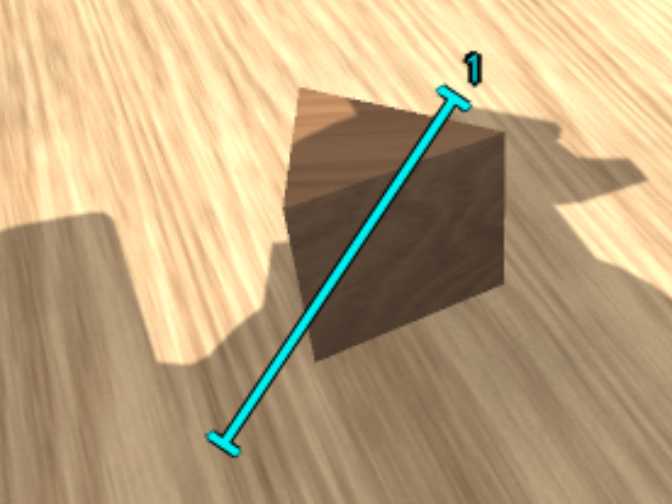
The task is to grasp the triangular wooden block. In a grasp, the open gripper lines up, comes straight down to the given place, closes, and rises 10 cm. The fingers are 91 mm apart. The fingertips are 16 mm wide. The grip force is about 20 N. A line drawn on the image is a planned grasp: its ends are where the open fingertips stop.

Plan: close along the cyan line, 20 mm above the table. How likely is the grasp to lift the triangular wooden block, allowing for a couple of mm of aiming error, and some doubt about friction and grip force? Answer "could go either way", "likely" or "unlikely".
likely
